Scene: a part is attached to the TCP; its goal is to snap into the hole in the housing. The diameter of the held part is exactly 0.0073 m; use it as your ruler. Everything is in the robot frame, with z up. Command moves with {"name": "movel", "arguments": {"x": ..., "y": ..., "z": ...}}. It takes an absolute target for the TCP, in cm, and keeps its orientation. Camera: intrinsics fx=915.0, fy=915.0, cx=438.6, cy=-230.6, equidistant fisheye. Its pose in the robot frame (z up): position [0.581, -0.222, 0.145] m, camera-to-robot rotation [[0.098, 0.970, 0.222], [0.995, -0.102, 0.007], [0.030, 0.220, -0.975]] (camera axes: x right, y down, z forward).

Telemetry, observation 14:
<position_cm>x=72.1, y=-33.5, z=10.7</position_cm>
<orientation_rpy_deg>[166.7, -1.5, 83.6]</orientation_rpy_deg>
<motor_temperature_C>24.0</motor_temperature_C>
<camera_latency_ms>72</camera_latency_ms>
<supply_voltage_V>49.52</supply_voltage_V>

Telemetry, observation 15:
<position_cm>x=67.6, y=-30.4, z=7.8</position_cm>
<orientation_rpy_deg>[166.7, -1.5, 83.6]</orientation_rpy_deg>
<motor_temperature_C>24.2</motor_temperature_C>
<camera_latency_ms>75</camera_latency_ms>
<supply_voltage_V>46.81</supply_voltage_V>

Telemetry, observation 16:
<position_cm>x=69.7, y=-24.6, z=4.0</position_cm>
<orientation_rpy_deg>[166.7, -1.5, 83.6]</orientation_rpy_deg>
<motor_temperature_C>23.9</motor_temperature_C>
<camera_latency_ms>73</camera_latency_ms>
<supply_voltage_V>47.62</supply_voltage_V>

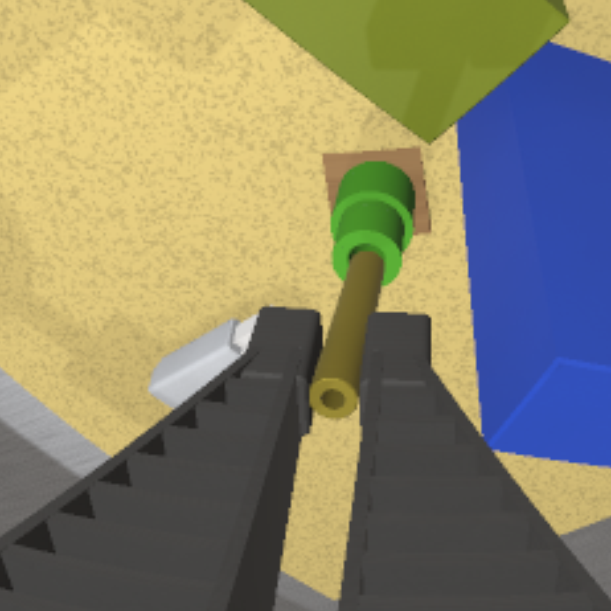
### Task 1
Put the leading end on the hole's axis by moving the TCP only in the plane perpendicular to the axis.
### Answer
{"name": "movel", "arguments": {"x": 69.8, "y": -24.7, "z": 4.0}}
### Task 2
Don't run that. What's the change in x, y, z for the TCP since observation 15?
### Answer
x=2.1, y=5.8, z=-3.8
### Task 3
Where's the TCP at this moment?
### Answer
x=69.7, y=-24.6, z=4.0
